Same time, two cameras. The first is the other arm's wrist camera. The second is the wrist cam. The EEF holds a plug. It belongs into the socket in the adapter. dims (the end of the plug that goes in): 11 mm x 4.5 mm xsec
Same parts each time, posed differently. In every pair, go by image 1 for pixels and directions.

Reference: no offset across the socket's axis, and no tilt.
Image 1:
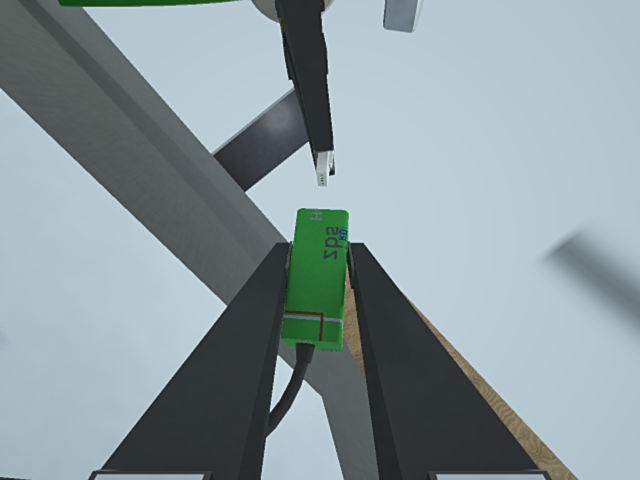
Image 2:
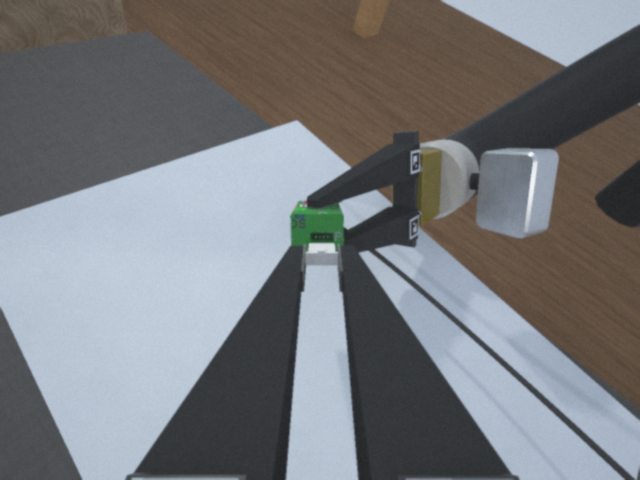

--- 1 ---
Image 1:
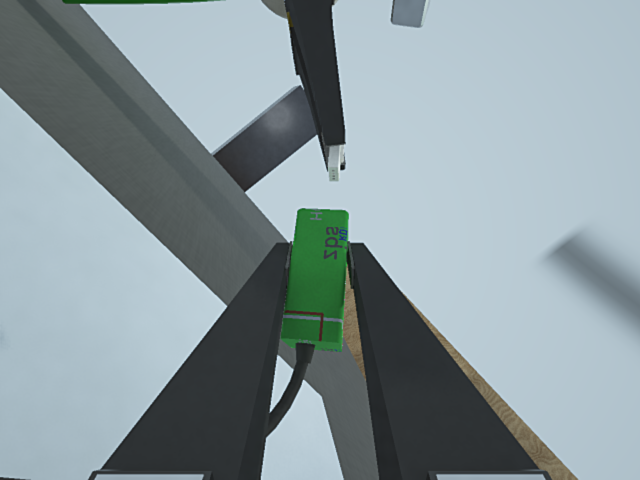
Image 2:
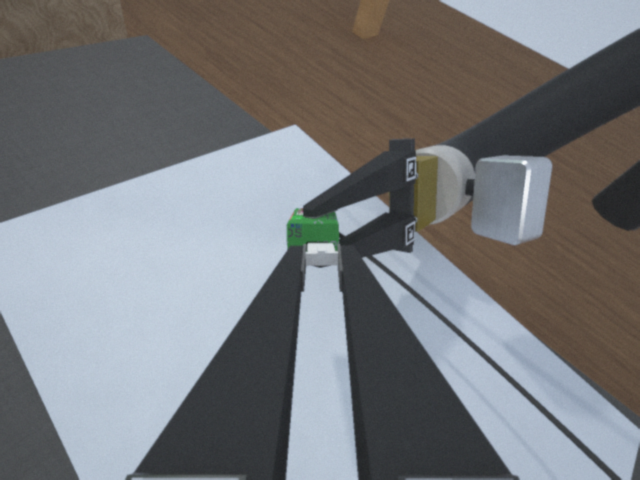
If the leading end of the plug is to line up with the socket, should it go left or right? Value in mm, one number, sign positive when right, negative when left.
-4.7
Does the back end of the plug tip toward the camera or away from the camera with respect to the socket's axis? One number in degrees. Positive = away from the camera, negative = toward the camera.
-2
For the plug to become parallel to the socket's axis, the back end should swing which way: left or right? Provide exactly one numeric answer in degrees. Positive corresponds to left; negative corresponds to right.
0
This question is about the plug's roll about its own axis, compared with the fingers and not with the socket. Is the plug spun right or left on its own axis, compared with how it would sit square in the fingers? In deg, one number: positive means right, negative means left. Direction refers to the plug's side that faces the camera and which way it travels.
0
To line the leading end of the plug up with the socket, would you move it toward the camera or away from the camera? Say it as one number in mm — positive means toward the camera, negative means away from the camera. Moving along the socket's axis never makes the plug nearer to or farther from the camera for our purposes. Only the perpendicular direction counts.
-2.1
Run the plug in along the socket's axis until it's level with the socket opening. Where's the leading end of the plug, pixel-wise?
(329, 219)
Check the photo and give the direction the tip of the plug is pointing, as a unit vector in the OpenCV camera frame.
[-0.08, 0.92, -0.38]

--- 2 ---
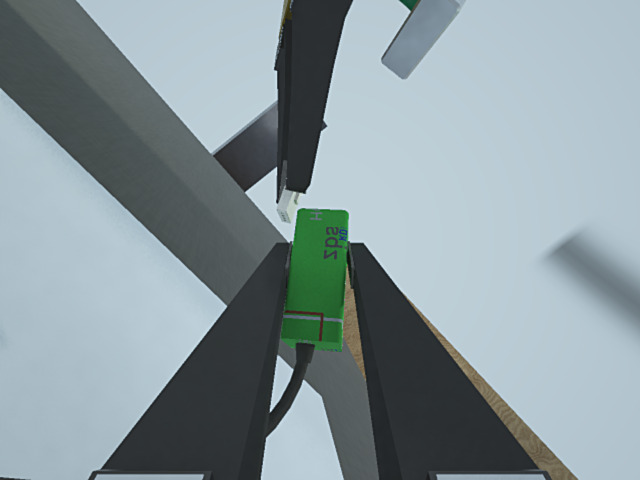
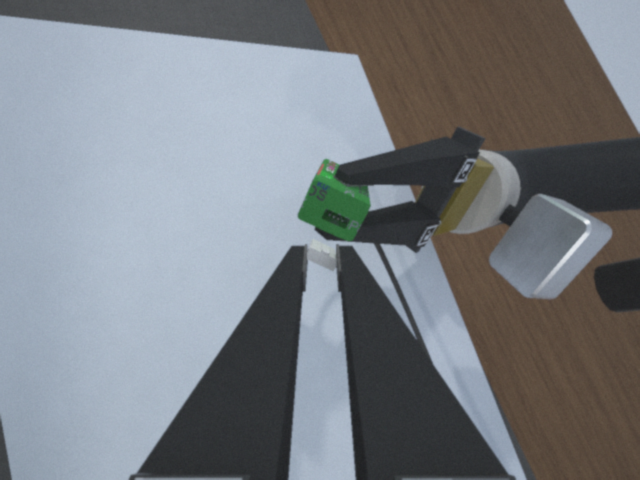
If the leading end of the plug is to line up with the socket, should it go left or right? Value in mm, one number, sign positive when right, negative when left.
+14.2
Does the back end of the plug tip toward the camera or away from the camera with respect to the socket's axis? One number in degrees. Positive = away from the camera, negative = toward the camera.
-3
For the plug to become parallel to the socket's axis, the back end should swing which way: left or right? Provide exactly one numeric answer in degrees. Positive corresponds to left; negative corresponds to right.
+10
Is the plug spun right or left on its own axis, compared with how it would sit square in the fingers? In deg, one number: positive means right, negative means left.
-26
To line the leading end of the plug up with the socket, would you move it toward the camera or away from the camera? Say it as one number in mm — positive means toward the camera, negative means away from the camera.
+2.5
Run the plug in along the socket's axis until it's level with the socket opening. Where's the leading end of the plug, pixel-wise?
(283, 219)
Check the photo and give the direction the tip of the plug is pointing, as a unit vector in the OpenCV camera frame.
[-0.27, 0.89, -0.37]

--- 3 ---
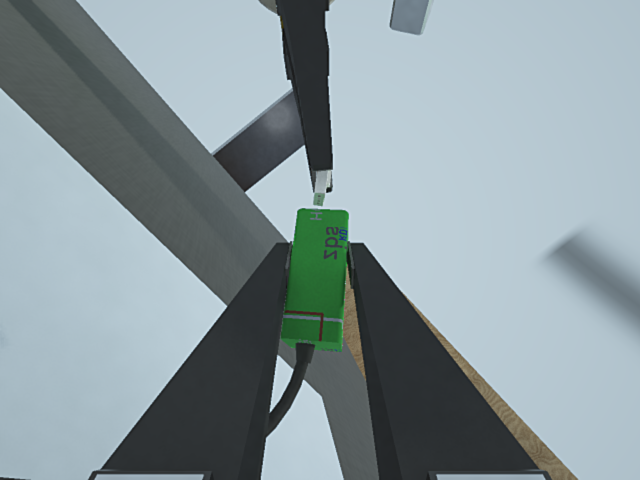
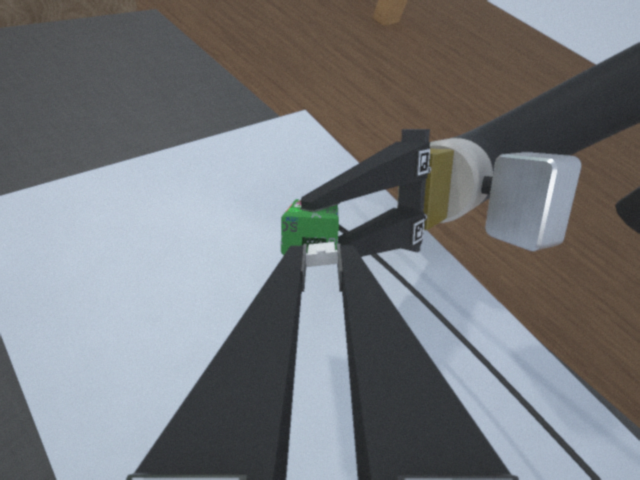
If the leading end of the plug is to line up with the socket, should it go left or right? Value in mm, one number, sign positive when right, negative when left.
+0.5
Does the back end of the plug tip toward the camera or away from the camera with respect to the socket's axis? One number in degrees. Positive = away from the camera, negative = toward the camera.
-2
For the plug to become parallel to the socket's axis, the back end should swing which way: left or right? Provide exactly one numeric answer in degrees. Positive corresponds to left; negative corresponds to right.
+2
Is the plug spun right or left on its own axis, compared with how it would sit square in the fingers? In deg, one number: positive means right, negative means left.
+6
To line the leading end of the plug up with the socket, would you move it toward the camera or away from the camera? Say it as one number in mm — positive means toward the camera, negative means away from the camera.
-3.8
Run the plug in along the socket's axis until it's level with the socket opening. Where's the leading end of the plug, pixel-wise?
(317, 216)
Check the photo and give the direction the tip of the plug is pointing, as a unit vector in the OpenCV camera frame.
[-0.12, 0.92, -0.38]

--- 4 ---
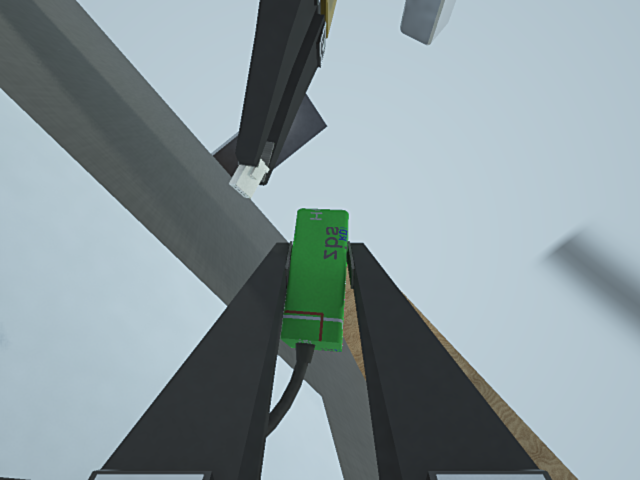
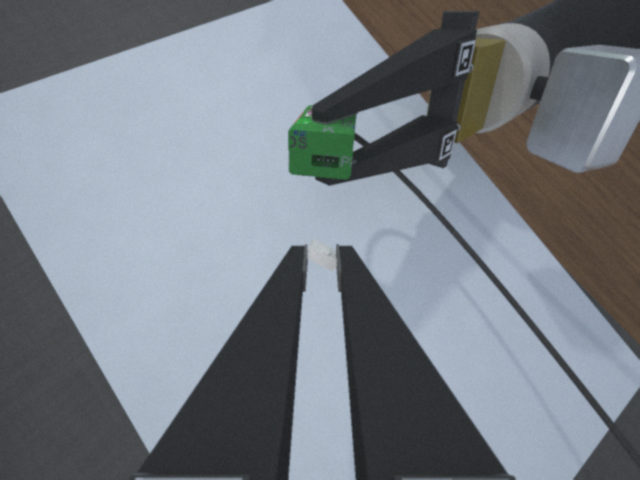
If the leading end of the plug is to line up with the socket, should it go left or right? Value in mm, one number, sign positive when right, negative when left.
+34.0
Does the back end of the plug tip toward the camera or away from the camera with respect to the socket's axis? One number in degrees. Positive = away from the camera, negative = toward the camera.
-10
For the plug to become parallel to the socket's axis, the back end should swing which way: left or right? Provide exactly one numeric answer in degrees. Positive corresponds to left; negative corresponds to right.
+17
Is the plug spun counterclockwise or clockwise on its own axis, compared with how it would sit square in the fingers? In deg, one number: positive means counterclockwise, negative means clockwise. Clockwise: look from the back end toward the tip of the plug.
-27
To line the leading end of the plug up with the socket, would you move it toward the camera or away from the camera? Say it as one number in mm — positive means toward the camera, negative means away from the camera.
+7.6
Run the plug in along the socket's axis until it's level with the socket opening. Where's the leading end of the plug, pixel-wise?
(234, 215)
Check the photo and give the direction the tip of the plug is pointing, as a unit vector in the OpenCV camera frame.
[-0.40, 0.88, -0.28]

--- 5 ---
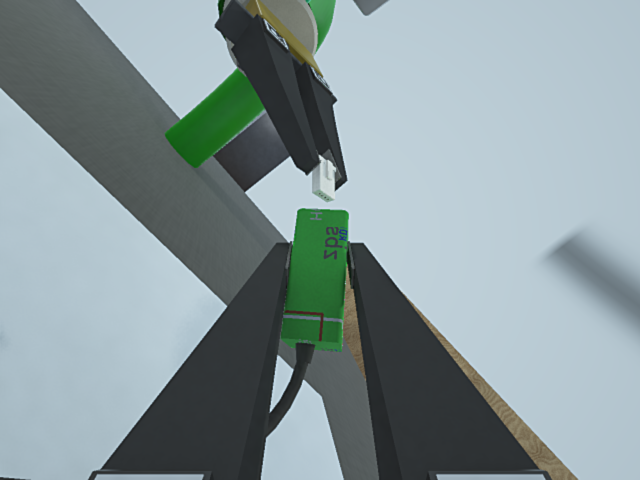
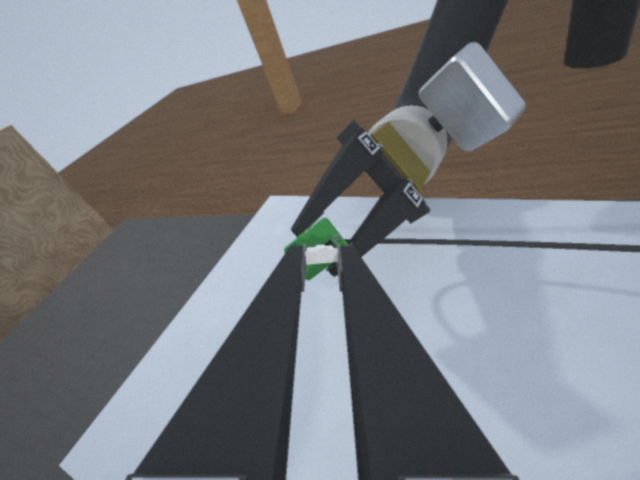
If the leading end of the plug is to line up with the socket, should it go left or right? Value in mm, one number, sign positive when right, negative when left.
-1.3
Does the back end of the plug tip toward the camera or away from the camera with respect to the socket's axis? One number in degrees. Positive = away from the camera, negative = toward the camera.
-3
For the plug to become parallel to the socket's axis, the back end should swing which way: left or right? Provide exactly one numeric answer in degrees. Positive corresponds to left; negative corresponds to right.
-5
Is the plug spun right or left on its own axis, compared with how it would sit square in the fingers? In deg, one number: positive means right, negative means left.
+5
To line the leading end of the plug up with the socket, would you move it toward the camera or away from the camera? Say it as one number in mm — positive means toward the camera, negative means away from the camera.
+0.7
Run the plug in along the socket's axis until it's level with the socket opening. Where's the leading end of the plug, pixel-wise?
(321, 222)
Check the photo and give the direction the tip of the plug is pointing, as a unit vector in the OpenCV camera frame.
[0.00, 0.93, -0.37]
